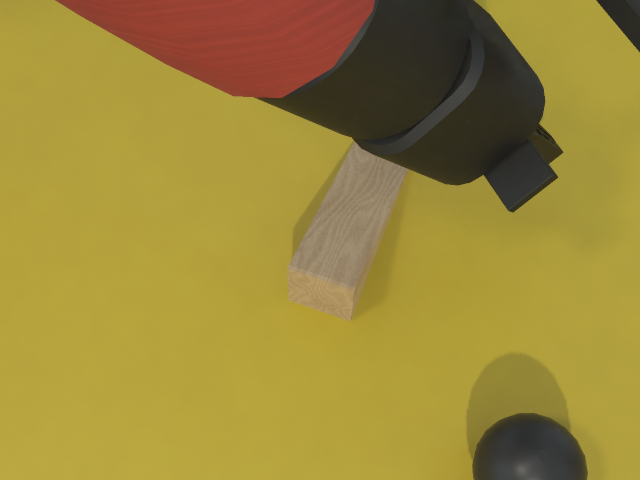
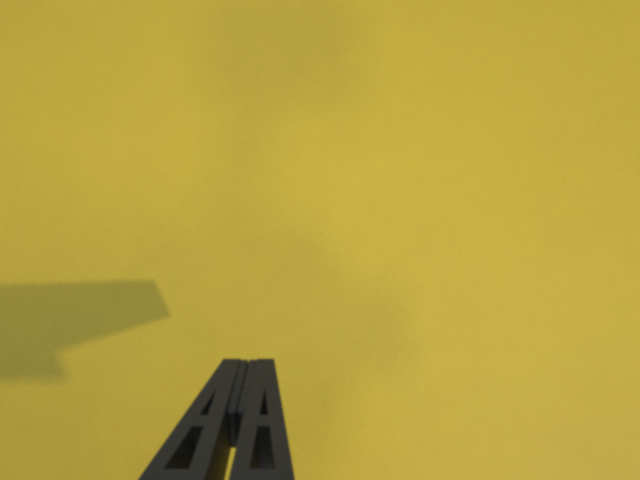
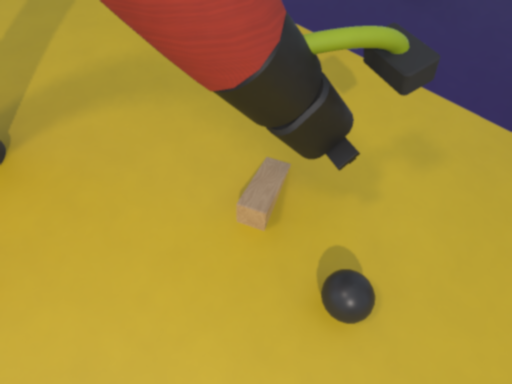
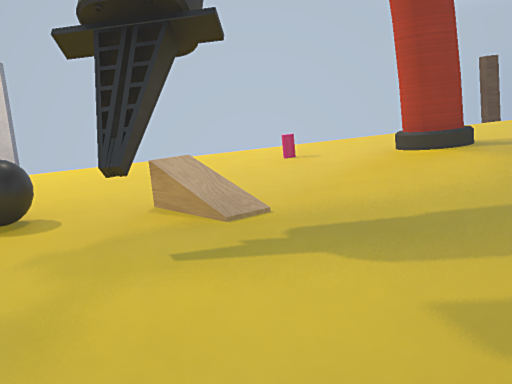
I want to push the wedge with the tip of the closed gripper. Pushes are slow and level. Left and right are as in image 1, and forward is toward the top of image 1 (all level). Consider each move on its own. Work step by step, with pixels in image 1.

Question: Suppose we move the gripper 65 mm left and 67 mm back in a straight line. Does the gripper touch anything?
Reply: Path of the gripper's tip: (549, 149) to (429, 264)
Height above the table: 41 mm to 41 mm
Nothing is in the way.
Answer: No.

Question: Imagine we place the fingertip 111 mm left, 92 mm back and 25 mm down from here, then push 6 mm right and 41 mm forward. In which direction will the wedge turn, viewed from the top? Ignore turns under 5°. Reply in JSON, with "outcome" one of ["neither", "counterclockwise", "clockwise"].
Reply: Center of mass: (344, 238)
Path: (330, 334) to (340, 259)
Looking along the push, its line passes 1 mm left of the center of mass.
That leaves almost no lever to turn it.
Answer: {"outcome": "neither"}

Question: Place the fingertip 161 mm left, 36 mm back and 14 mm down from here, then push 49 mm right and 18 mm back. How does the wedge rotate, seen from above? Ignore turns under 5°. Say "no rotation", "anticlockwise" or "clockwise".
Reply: Center of mass: (344, 238)
Path: (231, 222) to (328, 254)
Looking along the push, its line passes 19 mm right of the center of mass.
Pushing on the right turns it counterclockwise.
Answer: anticlockwise

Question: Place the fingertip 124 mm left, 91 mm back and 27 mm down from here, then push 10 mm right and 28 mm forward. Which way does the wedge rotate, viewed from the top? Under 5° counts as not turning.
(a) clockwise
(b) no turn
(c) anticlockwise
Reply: Center of mass: (344, 238)
Path: (304, 335) to (326, 282)
The line of the push goes through the center of mass.
That leaves almost no lever to turn it.
Answer: b

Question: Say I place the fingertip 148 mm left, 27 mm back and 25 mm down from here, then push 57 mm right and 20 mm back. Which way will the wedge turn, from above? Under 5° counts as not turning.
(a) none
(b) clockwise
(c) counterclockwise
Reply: Center of mass: (344, 238)
Path: (258, 216) to (369, 252)
Looking along the push, its line passes 5 mm right of the center of mass.
Pushing on the right turns it counterclockwise.
Answer: c

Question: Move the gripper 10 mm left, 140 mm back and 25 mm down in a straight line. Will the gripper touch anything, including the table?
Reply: Path of the gripper's tip: (549, 149) to (553, 434)
Height above the table: 41 mm to 15 mm
After 120 mm, a finger hits the ball at (531, 416).
Answer: Yes.

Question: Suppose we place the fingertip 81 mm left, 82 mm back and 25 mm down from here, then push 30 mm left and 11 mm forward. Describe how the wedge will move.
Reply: Center of mass: (344, 238)
Path: (392, 316) to (331, 295)
Looking along the push, its line passes 35 mm left of the center of mass.
Pushing on the left turns it clockwise.
Answer: It slides, and turns clockwise by about 25° (seen from above).

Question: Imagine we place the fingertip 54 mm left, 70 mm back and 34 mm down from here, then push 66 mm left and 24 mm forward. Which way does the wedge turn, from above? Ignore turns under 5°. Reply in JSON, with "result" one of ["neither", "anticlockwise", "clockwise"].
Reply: Center of mass: (344, 238)
Path: (442, 302) to (310, 259)
Looking along the push, its line passes 15 mm left of the center of mass.
Pushing on the left turns it clockwise.
Answer: {"result": "clockwise"}
